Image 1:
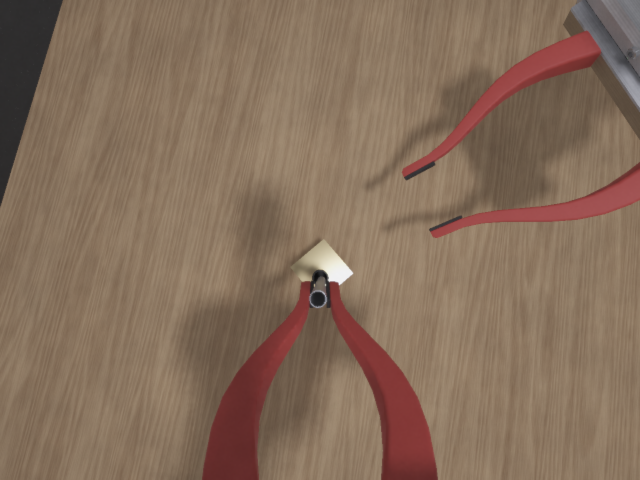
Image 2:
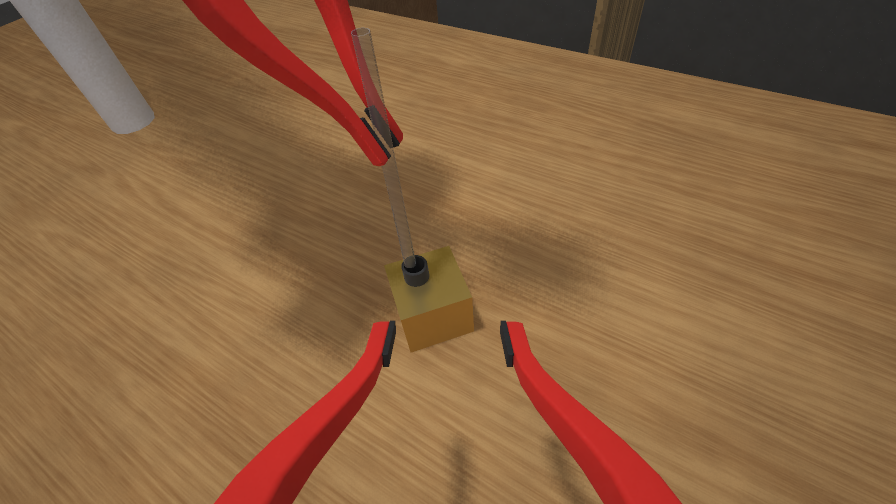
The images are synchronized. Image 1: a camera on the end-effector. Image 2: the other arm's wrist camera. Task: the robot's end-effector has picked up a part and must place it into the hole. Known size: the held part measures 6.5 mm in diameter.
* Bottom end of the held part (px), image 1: (321, 280)
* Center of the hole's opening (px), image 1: (320, 278)
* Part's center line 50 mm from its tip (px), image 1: (320, 284)
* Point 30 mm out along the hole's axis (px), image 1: (320, 280)
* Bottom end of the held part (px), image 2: (410, 263)
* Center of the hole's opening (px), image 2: (414, 264)
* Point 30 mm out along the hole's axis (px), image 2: (406, 228)
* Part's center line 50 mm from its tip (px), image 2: (395, 196)
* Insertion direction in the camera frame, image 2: [0.07, 0.63, 0.77]
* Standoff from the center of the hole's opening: 1.5 mm
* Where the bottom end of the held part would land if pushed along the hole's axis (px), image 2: (410, 265)
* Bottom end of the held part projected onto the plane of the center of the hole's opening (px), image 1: (321, 280)
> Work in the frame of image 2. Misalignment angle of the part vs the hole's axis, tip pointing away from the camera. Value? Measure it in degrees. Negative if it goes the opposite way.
-1
